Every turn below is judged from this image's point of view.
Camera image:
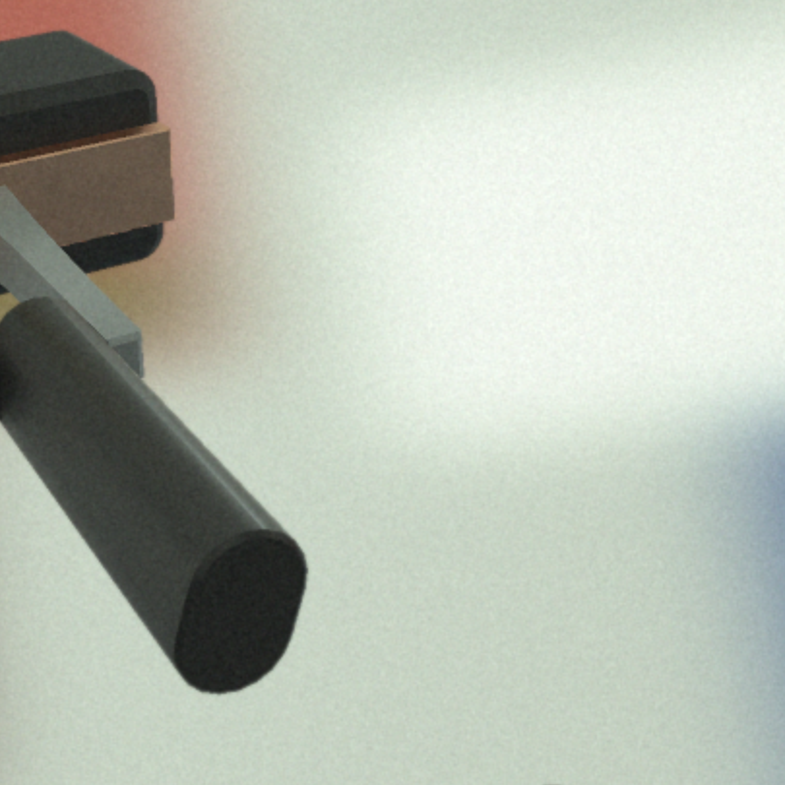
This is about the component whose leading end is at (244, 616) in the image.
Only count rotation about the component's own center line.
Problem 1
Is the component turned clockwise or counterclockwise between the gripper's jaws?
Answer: clockwise
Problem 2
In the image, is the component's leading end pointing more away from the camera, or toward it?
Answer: toward
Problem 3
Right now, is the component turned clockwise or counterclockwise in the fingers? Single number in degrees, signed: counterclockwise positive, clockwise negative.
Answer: -18
